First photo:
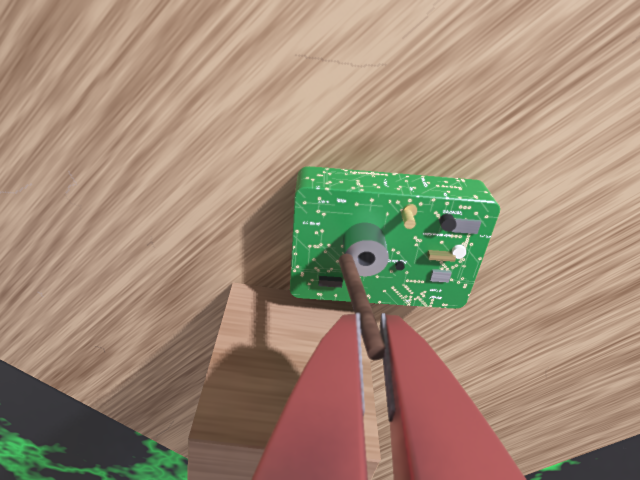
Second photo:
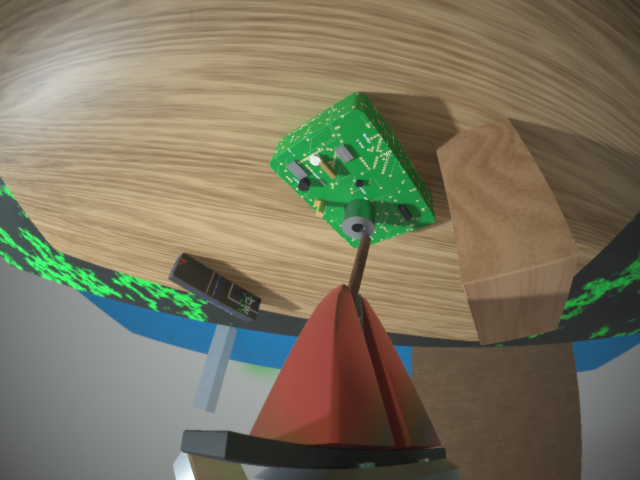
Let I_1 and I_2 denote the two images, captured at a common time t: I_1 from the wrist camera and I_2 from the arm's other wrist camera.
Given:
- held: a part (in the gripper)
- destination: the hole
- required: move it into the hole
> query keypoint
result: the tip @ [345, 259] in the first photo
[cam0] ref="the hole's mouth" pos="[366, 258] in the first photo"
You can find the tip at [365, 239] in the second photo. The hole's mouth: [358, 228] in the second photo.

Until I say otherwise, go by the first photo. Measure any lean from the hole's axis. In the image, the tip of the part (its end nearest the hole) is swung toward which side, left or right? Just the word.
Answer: left

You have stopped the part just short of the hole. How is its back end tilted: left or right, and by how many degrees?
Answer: Right, 9°

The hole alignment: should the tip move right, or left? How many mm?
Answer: 7.3 mm right

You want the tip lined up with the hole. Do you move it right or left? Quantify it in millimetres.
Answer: 7.3 mm right

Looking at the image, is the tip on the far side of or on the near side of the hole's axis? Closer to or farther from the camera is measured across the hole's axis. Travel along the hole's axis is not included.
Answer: near side

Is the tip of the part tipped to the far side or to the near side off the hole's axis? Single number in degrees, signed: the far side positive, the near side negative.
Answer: 1
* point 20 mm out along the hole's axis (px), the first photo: [371, 295]
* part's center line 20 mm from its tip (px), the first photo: [357, 294]
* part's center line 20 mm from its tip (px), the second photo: [358, 270]
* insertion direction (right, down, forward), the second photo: [0.16, -0.77, 0.61]
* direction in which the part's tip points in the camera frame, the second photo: [0.29, -0.70, 0.65]
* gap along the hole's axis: 1.7 mm
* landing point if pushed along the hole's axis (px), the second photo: [366, 236]
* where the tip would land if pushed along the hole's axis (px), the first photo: [345, 257]

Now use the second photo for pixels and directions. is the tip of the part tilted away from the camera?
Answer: yes

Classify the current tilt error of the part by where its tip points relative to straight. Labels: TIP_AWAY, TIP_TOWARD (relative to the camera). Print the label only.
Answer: TIP_AWAY
